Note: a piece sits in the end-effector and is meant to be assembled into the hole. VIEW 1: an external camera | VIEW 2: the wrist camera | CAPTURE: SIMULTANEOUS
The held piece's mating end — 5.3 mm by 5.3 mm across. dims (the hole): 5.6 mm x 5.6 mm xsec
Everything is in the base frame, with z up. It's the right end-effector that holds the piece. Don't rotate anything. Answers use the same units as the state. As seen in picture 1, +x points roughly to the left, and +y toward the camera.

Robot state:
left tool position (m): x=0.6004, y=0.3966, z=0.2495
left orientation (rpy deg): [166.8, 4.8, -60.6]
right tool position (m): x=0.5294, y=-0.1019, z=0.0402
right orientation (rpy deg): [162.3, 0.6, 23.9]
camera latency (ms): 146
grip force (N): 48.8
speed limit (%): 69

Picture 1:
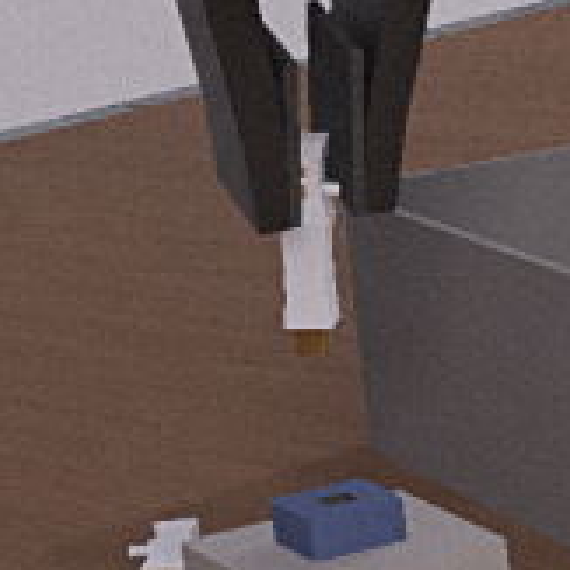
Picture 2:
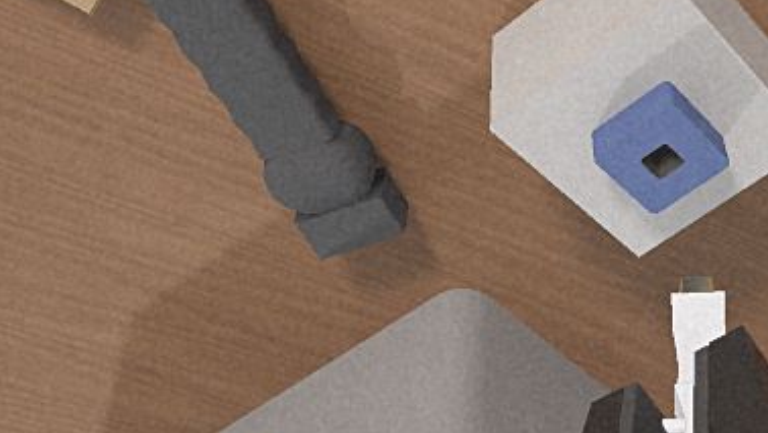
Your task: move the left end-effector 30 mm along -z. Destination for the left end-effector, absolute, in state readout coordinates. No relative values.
x=0.6004, y=0.3966, z=0.2195
